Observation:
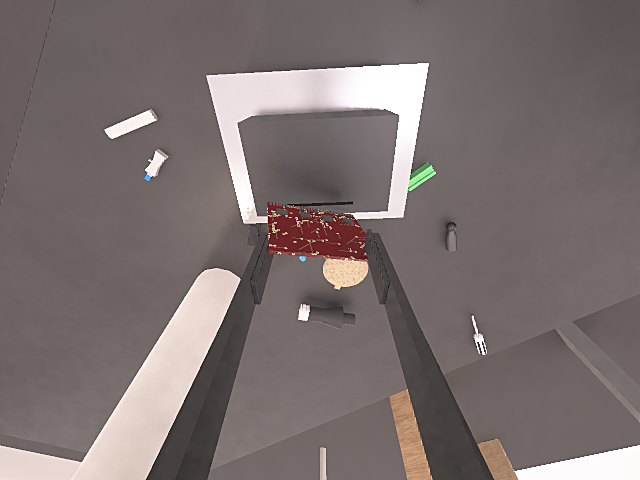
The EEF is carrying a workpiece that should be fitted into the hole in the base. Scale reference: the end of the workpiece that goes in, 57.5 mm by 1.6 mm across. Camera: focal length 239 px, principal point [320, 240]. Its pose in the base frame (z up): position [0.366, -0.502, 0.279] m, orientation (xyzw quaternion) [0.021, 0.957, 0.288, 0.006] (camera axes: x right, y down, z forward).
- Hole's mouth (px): [311, 204]
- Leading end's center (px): [311, 209]
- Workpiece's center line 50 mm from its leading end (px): [329, 253]
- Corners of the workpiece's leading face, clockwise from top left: [268, 201], [351, 214], [350, 216], [268, 204]
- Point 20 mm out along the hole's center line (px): [310, 218]
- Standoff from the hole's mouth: 13.3 mm
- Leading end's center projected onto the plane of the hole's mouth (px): [312, 200]
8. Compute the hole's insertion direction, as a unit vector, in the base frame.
[0.00, 0.00, -1.00]
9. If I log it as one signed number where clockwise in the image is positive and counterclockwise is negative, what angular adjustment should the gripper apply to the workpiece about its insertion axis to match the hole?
-17°
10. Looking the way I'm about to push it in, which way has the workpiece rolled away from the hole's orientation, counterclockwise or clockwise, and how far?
Clockwise, 17°.
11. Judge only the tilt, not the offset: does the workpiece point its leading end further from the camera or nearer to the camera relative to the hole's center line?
Further
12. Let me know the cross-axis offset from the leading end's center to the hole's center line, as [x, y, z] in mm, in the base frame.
[0.7, 2.8, 0.0]
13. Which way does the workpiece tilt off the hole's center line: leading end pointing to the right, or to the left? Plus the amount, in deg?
Left, 11°
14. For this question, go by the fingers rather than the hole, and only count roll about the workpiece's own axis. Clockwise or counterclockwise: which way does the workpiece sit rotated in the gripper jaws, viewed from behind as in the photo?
Clockwise
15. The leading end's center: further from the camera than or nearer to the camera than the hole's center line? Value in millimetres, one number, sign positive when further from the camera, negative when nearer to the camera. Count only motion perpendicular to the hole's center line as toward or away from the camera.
-2.9
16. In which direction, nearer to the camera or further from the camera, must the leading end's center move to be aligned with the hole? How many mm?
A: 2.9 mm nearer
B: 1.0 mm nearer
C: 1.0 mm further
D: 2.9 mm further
D
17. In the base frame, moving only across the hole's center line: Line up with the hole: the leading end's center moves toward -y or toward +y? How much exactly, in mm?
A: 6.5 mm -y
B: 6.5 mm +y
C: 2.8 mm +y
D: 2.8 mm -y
C
